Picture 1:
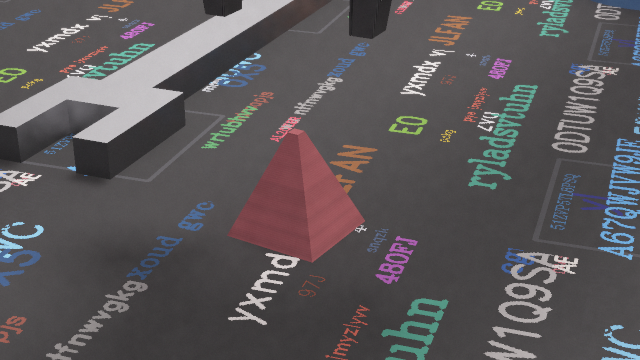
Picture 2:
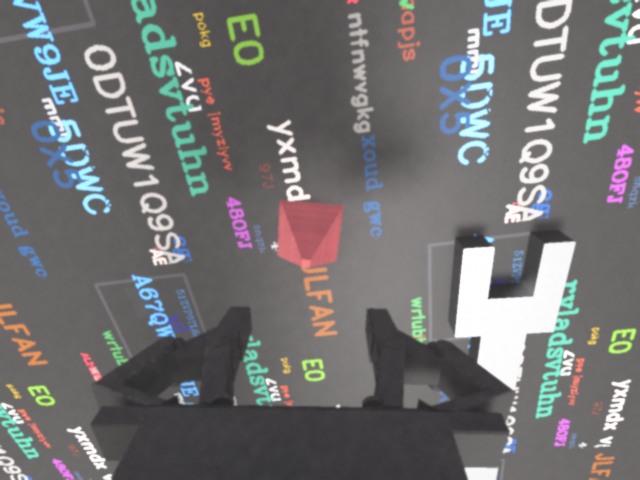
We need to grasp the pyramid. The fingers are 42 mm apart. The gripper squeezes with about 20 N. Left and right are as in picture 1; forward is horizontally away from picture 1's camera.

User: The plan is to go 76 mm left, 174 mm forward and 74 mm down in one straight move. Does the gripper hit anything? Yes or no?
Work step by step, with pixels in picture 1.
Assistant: Path of the gripper's tip: (293, 21) to (147, 66)
Height above the table: 68 mm to -6 mm
After 165 mm, a finger hits the wrench at (198, 58).
Answer: Yes
